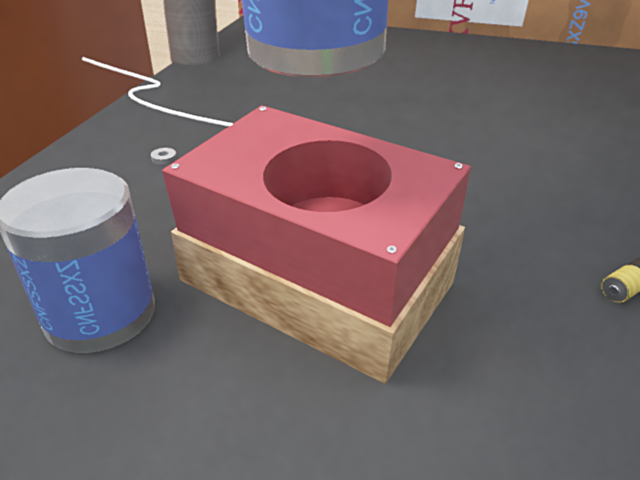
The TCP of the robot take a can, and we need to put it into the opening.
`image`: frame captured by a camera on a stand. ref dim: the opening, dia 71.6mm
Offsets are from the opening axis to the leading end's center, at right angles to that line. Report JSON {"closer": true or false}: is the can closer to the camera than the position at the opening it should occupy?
{"closer": false}

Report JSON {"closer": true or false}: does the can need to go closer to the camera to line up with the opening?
{"closer": true}

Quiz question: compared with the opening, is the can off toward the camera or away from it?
Away from it

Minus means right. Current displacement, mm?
4 mm

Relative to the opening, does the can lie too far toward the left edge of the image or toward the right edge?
It lies too far toward the left edge.
